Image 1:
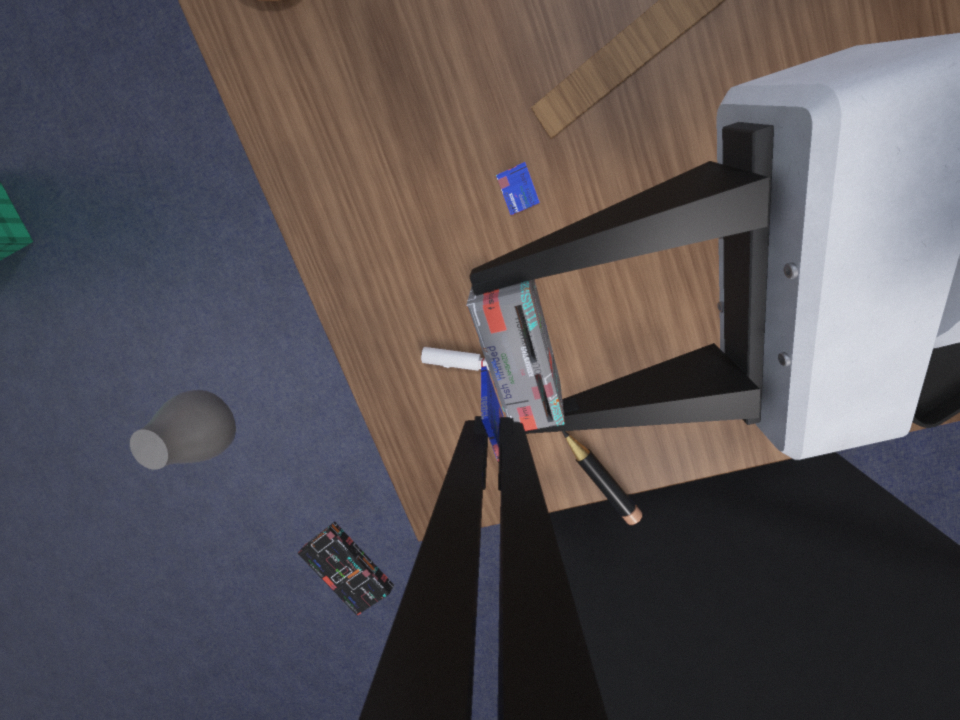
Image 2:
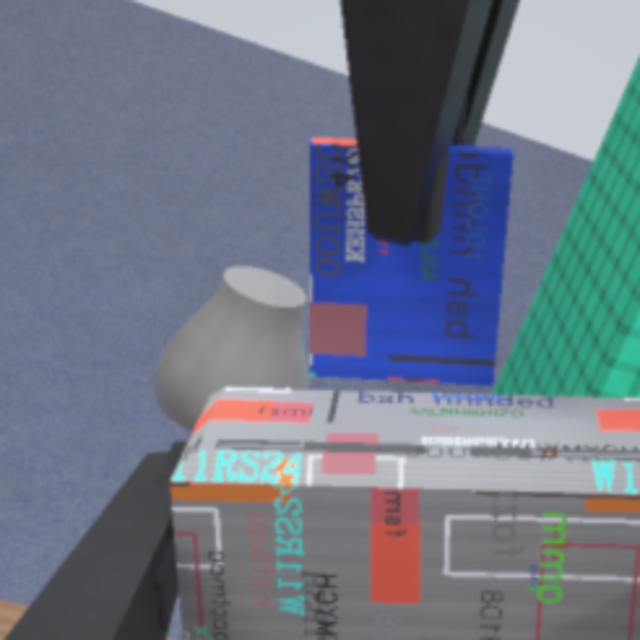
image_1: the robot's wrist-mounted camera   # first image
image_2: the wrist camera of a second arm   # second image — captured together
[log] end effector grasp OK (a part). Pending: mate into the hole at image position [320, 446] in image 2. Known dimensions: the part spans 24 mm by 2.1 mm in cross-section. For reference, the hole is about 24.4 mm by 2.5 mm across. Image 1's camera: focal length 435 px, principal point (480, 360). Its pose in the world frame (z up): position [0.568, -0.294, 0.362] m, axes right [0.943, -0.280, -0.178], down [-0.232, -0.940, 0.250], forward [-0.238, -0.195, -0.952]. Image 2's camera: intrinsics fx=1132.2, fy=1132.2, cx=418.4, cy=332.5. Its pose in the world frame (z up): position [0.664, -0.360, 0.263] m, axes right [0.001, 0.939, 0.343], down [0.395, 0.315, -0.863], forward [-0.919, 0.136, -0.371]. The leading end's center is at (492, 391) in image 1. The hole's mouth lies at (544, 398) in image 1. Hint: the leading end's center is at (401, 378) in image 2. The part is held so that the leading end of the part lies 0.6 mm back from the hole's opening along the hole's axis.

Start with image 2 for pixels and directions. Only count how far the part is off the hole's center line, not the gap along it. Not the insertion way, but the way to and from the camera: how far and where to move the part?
17.9 mm closer to the camera
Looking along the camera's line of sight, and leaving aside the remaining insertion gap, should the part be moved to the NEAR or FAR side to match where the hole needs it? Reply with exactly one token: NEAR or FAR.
NEAR
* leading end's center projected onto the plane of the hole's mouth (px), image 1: (492, 390)
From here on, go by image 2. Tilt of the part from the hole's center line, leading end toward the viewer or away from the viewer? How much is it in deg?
6 deg away
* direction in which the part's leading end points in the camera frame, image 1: [0.00, -0.50, 0.87]
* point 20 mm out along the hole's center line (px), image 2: (316, 285)
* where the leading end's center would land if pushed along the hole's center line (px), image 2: (401, 382)
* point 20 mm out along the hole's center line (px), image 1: (545, 434)
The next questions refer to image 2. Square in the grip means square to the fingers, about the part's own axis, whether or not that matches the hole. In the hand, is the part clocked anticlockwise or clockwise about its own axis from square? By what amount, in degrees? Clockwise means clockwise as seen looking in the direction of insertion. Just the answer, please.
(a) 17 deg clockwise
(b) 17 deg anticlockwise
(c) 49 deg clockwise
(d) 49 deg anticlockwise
b
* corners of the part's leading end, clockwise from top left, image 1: (480, 366), (486, 365), (503, 414), (498, 415)
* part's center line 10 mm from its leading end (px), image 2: (404, 310)
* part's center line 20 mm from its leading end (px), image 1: (493, 423)
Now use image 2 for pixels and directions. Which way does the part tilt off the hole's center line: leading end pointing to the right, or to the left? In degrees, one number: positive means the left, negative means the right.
1
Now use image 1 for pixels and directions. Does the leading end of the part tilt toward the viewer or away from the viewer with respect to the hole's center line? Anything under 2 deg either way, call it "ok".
away
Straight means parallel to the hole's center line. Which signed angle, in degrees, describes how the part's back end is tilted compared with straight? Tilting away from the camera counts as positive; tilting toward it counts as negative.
-4°
